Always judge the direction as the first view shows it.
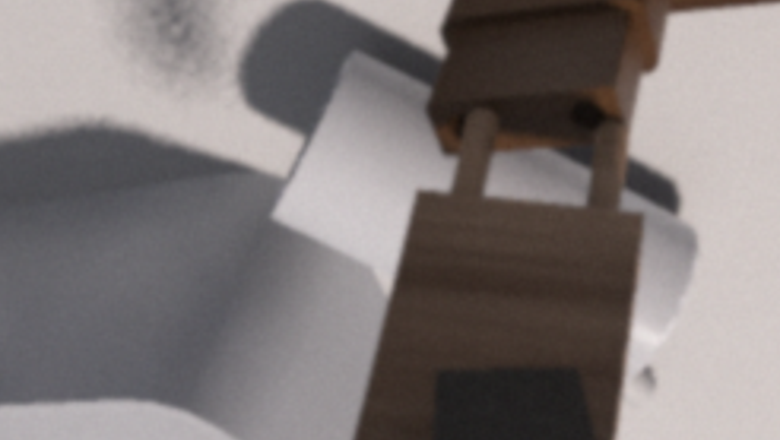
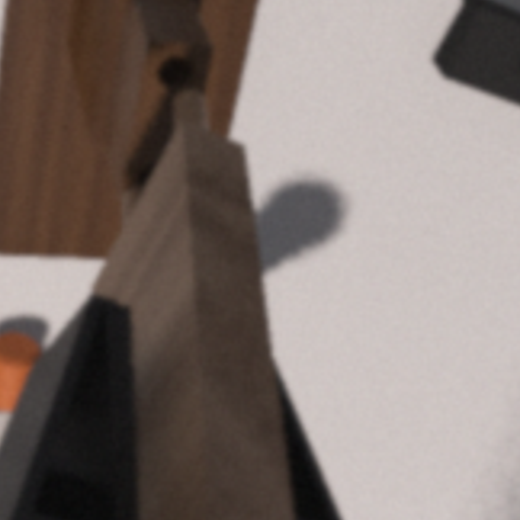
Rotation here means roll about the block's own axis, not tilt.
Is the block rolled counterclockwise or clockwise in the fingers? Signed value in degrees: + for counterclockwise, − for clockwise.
3
